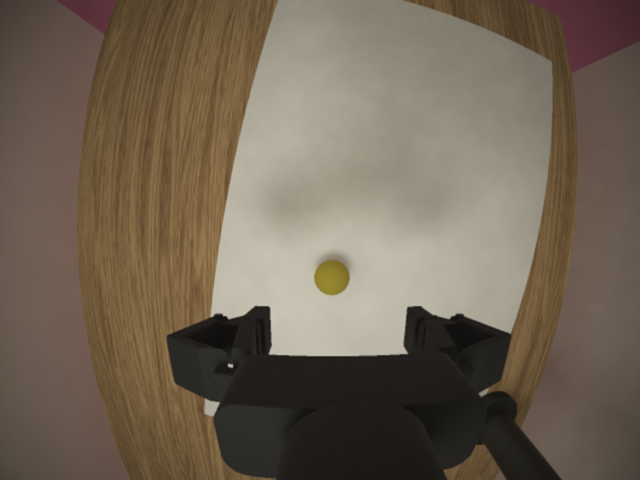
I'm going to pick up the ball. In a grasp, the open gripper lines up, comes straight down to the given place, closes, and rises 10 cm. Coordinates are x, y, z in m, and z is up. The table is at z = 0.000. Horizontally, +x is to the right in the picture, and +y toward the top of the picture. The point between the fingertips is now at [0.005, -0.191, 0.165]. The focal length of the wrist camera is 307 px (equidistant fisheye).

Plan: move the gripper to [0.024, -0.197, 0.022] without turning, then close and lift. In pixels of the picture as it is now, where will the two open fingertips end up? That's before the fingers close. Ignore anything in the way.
[312, 277] and [385, 278]

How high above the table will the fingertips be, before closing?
0.022 m

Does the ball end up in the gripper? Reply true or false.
true

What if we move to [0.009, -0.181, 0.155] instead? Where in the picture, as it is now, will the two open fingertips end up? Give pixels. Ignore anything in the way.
[278, 305] and [407, 305]

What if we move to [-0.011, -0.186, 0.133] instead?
[254, 300] and [369, 301]

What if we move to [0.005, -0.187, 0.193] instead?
[261, 342] and [420, 342]

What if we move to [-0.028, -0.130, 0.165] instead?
[208, 216] and [349, 217]

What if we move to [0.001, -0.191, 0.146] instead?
[269, 315] and [391, 315]

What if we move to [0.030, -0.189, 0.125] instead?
[317, 301] and [424, 300]

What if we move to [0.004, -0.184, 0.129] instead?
[277, 297] and [389, 297]

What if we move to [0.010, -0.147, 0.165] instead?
[276, 248] and [417, 249]
